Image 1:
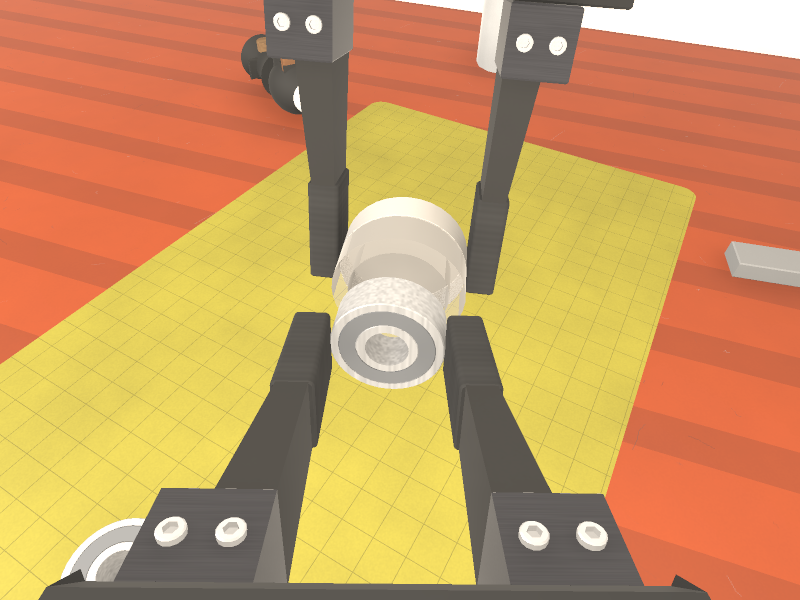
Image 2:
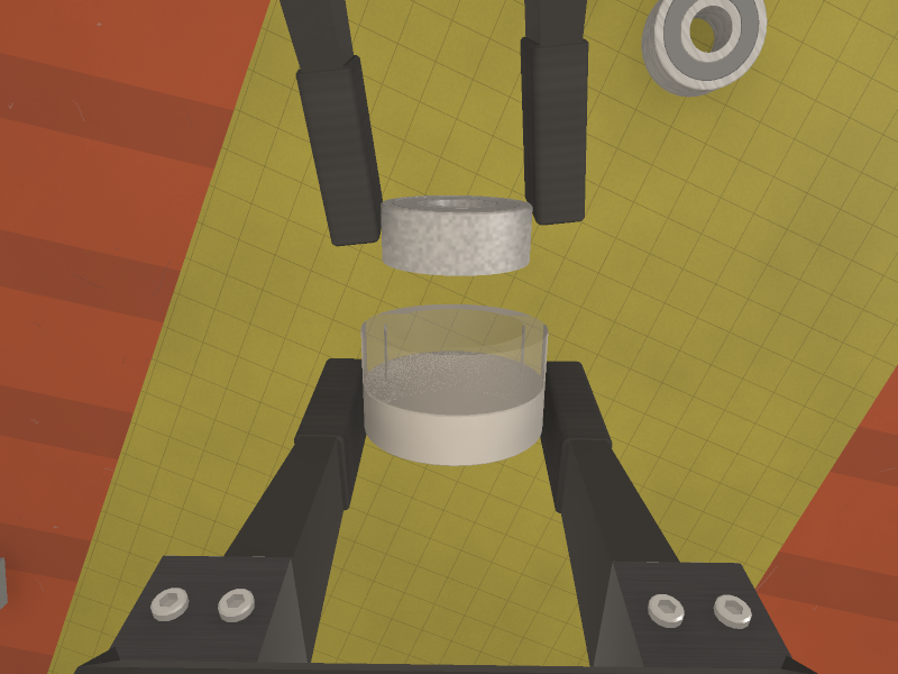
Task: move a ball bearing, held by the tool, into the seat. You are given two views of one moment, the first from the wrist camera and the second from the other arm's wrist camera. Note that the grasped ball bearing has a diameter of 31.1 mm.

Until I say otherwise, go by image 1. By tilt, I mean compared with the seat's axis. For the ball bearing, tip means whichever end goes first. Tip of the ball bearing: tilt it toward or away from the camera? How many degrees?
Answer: Toward, 2°
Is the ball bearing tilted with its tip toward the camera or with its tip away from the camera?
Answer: It's tilted 2° with its tip away from the camera.
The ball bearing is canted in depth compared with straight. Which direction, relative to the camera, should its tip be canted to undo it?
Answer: Toward the camera
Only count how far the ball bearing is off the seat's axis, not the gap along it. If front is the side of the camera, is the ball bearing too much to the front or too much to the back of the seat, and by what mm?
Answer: Too much to the front, 3.0 mm.
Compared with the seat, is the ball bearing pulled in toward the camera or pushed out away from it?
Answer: Pulled in
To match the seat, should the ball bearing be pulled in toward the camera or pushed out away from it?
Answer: Pushed out
